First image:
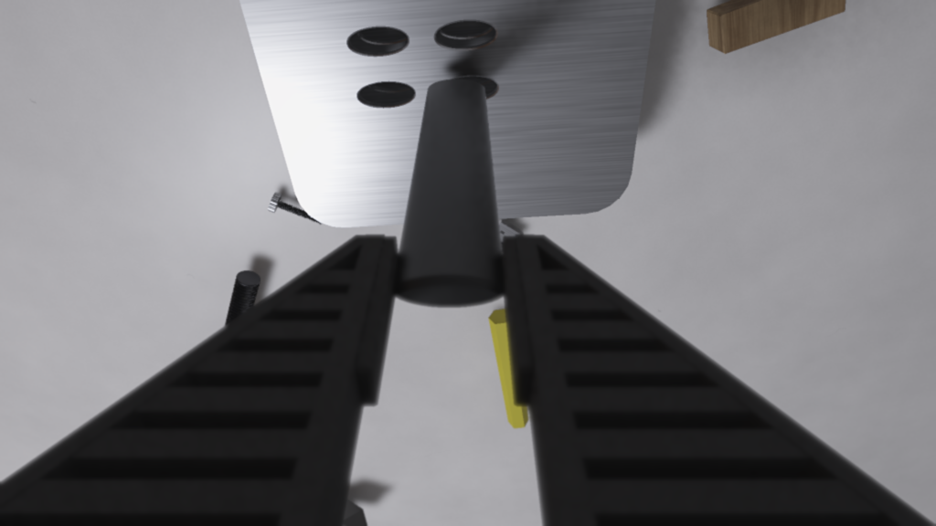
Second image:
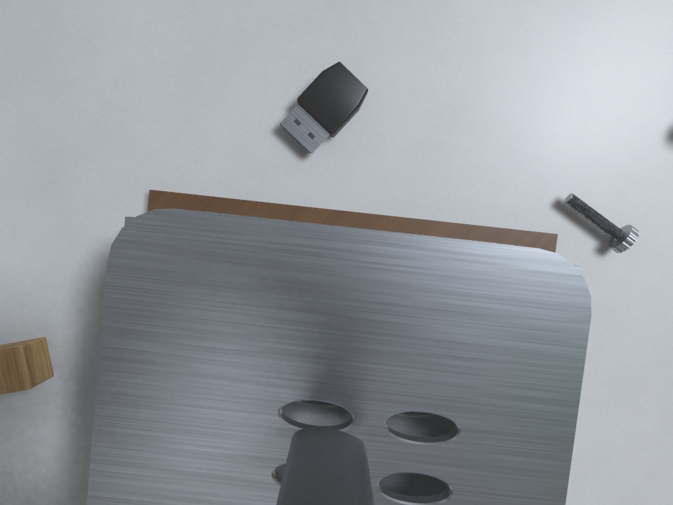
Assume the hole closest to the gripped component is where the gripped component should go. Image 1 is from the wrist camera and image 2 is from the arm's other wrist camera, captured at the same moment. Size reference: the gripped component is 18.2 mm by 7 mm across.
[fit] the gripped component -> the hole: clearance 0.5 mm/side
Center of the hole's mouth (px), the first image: (469, 89)
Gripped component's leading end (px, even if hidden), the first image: (456, 89)
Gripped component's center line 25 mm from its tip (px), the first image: (455, 118)
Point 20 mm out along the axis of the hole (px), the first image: (469, 107)
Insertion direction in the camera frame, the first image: [0.01, -0.57, 0.82]
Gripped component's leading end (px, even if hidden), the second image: (329, 441)
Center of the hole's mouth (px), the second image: (316, 416)
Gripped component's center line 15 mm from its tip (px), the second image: (328, 467)
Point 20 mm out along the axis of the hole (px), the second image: (312, 450)
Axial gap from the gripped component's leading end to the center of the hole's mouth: 8.3 mm
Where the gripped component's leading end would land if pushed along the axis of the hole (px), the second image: (329, 427)
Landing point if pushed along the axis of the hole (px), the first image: (456, 82)
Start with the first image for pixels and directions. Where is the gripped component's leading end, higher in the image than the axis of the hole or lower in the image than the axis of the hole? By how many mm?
2.3 mm higher
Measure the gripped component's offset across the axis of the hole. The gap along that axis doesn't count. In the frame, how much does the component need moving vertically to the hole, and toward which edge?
2.3 mm, toward the bottom edge
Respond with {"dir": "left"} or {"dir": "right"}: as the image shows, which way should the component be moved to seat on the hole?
{"dir": "right"}
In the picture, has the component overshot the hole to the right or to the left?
It has overshot to the left.
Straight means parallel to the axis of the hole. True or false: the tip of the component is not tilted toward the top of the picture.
False
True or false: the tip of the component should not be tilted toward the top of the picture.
True
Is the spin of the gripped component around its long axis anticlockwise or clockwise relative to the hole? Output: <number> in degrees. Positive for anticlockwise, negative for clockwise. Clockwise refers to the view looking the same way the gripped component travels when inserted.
-3.8
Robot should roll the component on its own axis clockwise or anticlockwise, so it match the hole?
anticlockwise
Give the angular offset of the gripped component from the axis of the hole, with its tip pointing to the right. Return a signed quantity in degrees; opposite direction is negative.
-0.3
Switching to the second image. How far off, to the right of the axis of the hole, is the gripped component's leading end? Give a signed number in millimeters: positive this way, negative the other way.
3.8
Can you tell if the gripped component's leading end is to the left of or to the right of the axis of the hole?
Right
